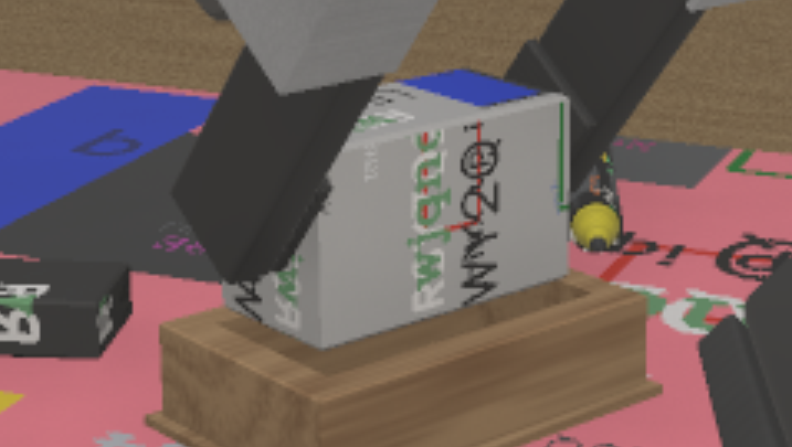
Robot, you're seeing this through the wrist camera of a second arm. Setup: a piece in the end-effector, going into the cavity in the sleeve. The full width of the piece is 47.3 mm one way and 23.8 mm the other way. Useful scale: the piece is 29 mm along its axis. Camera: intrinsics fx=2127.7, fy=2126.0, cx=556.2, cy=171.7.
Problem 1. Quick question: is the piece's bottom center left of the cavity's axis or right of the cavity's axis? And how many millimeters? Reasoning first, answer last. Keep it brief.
Bottom at (399, 294), cavity at (408, 308)
Gap along the axis ≈ 1.8 mm
Pushed straight in, it lands at (399, 305)
Its miss has a component of 8.9 px left
Scale that way ≈ 6.66 px/mm
Offset = 8.9 / 6.66 = 1.3 mm
Answer: left, 1.3 mm

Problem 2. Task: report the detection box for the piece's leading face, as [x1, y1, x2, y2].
[230, 244, 560, 351]

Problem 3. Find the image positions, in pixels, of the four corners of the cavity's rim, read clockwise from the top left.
(215, 323), (476, 249), (593, 293), (328, 376)

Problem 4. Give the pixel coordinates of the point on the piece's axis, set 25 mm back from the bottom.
(397, 134)

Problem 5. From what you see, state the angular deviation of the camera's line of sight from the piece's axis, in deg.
70 degrees
